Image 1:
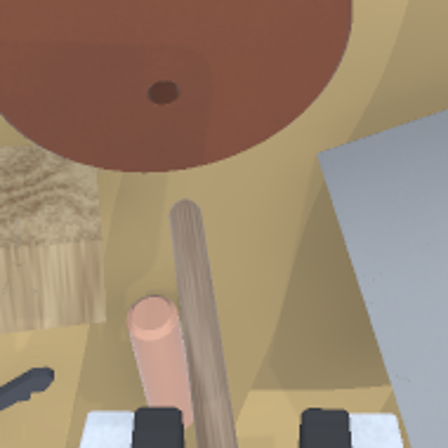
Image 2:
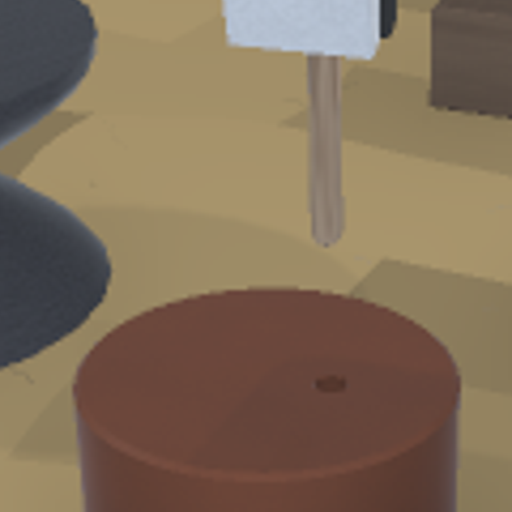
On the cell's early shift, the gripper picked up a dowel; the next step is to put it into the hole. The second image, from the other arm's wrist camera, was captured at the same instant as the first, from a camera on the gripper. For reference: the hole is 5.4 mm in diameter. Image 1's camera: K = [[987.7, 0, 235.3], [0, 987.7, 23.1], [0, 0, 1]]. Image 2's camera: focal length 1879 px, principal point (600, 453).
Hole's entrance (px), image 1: (163, 93)
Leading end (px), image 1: (183, 203)
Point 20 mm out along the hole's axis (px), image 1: (179, 184)
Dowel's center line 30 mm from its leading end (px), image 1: (209, 392)
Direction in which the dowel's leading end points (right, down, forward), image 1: [-0.15, -0.63, 0.76]
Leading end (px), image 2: (326, 244)
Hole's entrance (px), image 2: (331, 383)
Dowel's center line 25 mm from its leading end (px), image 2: (324, 88)
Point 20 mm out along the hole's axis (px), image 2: (330, 269)
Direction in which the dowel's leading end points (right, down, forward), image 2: [-0.07, 0.83, 0.55]
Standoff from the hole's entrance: 24.1 mm
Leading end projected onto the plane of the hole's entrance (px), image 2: (327, 382)
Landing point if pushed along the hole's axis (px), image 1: (164, 91)

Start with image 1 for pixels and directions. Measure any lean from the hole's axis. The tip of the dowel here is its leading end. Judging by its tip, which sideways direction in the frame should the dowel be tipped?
Left

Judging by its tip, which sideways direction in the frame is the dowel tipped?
Right
